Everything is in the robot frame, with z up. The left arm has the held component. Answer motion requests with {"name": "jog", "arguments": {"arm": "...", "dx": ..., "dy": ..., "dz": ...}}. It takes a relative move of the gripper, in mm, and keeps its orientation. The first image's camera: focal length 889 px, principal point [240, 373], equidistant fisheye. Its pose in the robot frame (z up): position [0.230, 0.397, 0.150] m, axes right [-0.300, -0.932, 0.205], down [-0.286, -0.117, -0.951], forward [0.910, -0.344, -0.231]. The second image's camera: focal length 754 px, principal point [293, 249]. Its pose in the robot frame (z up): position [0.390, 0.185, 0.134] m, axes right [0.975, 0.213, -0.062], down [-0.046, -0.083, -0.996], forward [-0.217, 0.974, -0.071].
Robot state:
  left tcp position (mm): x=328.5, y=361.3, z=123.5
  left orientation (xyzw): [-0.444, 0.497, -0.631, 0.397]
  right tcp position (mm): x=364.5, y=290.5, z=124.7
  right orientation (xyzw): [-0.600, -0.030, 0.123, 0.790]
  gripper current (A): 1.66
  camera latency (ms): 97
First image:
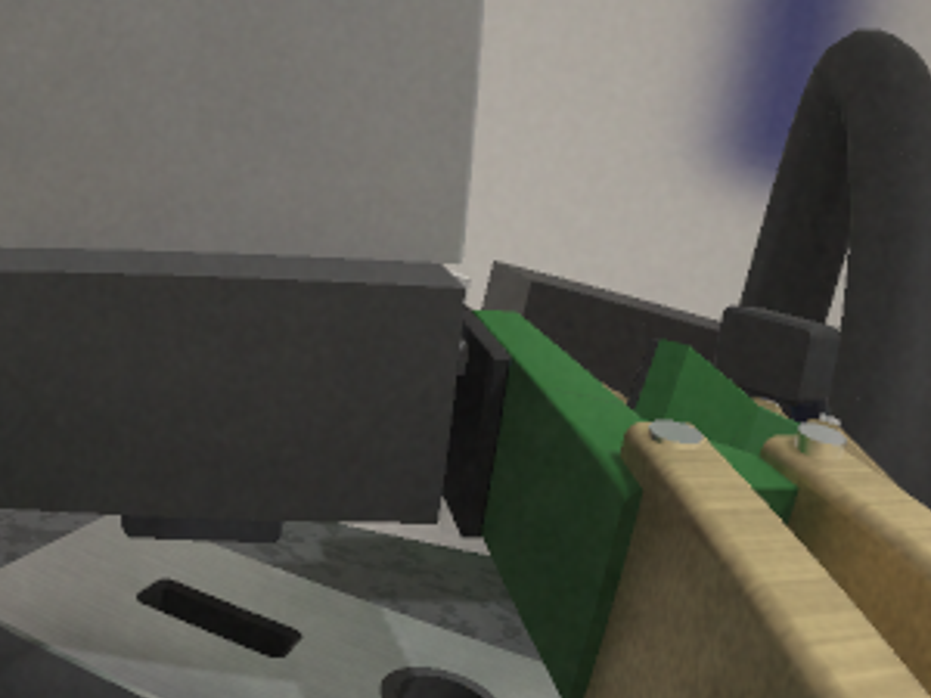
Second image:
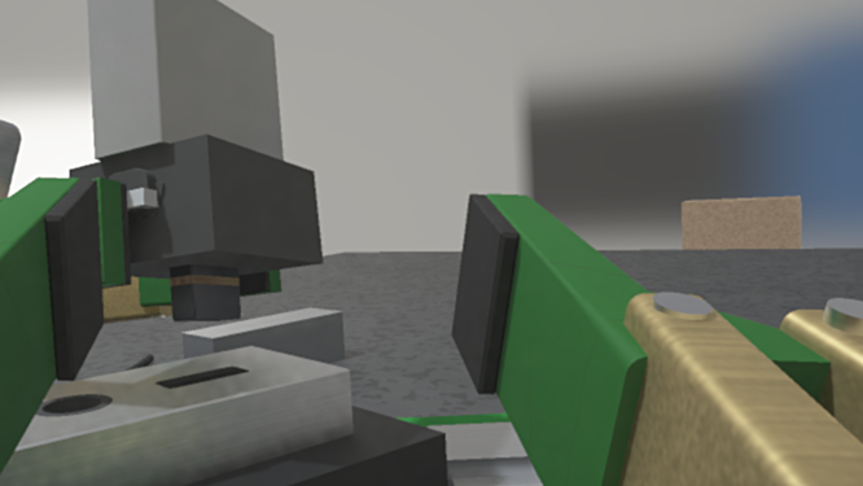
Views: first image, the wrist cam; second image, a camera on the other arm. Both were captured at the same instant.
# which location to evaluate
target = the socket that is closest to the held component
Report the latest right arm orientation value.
[-0.600, -0.030, 0.123, 0.790]
